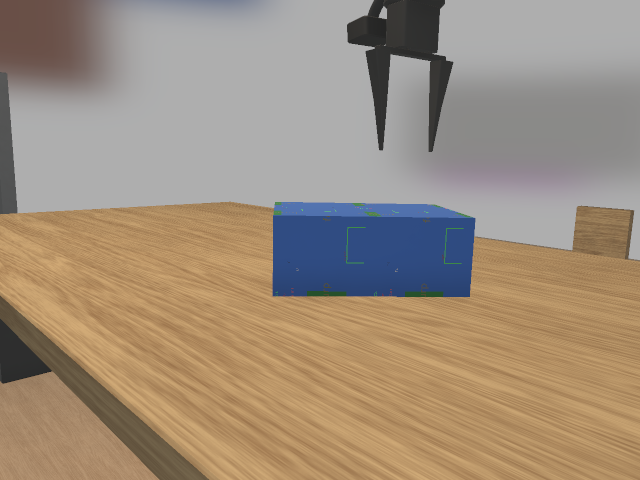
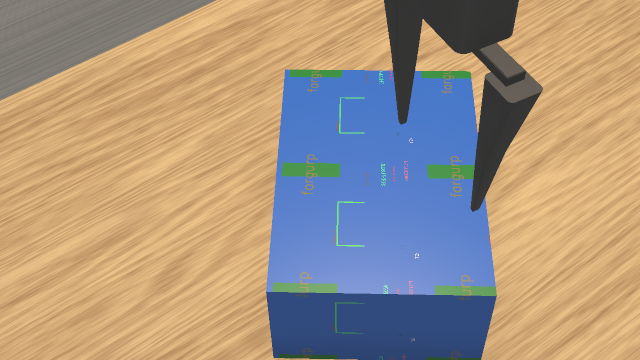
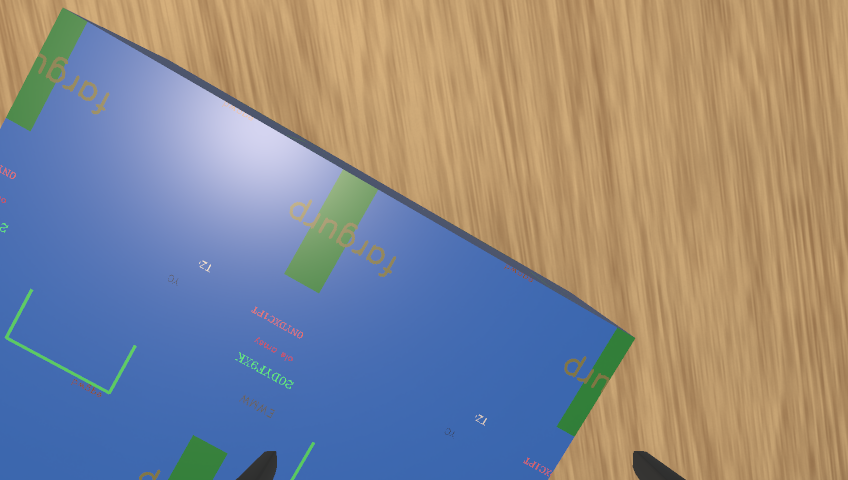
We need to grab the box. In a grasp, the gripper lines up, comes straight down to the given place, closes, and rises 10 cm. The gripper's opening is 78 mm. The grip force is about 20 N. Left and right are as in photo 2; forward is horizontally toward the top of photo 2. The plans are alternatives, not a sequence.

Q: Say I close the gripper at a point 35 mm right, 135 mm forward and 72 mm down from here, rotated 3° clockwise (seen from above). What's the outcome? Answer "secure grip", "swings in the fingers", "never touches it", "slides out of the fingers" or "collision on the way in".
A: slides out of the fingers

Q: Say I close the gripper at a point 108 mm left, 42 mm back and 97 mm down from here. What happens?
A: It slips out as the fingers close.

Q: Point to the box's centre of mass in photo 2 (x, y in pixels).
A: (377, 207)

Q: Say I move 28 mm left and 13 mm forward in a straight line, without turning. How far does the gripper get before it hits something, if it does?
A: All the way

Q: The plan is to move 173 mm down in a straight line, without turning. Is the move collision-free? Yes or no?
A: No
